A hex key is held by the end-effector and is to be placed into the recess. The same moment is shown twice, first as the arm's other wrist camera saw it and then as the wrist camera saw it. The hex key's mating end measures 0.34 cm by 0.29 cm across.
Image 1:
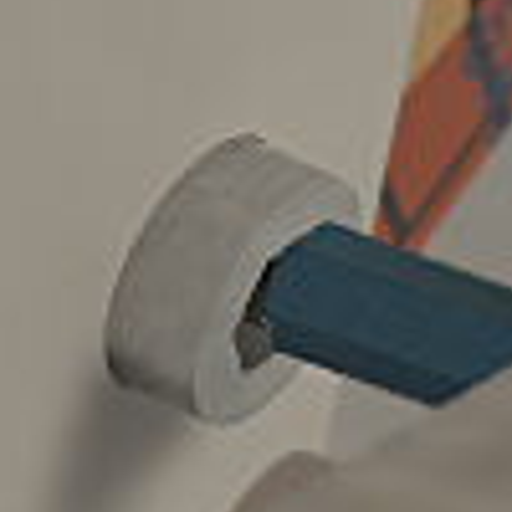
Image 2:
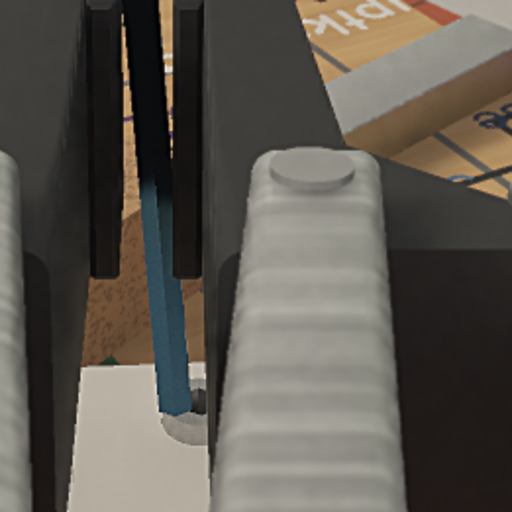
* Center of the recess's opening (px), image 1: (279, 302)
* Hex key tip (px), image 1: (292, 282)
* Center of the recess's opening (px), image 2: (199, 401)
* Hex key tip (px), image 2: (175, 407)
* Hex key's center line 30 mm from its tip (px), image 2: (150, 113)
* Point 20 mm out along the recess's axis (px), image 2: (203, 218)
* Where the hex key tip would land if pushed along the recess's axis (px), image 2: (175, 419)
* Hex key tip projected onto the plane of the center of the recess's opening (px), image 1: (239, 258)

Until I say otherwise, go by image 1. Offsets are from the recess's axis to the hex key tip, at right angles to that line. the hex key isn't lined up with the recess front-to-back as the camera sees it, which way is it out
forward, toward the camera

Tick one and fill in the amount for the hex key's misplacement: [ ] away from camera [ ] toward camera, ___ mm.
Toward camera, 3.4 mm

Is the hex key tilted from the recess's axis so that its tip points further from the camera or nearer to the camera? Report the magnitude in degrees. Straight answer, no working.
Further, 1 degree

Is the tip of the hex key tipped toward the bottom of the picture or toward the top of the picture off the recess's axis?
Down

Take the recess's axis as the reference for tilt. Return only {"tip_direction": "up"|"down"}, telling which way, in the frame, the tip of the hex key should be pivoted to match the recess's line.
{"tip_direction": "up"}

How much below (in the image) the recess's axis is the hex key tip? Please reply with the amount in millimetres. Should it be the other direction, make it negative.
-0.6

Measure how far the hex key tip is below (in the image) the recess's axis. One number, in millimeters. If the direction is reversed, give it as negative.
-0.6

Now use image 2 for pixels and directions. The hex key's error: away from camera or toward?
Toward the camera.

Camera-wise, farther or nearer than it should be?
Nearer
